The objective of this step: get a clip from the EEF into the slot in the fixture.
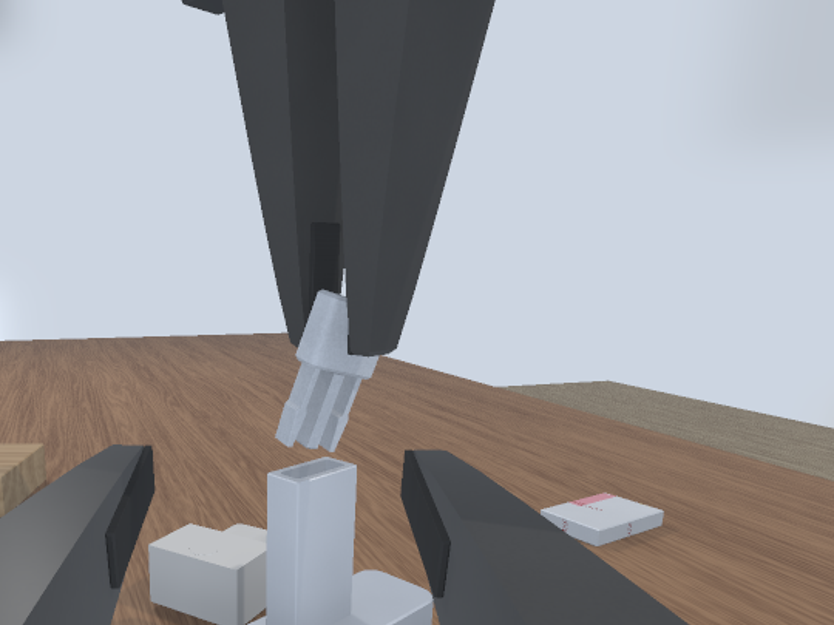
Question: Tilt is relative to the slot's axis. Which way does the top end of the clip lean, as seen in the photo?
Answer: Right

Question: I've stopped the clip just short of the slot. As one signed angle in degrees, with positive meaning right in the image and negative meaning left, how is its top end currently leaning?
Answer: 18°

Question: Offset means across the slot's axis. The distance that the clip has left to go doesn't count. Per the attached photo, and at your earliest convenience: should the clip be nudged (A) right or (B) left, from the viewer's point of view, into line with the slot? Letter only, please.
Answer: A

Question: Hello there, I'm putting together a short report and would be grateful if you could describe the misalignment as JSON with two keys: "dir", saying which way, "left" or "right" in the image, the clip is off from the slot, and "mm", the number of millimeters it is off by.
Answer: {"dir": "left", "mm": 2.7}

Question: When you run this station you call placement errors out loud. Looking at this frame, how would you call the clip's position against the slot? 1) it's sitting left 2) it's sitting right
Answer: 1

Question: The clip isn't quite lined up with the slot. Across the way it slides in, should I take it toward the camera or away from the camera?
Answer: away
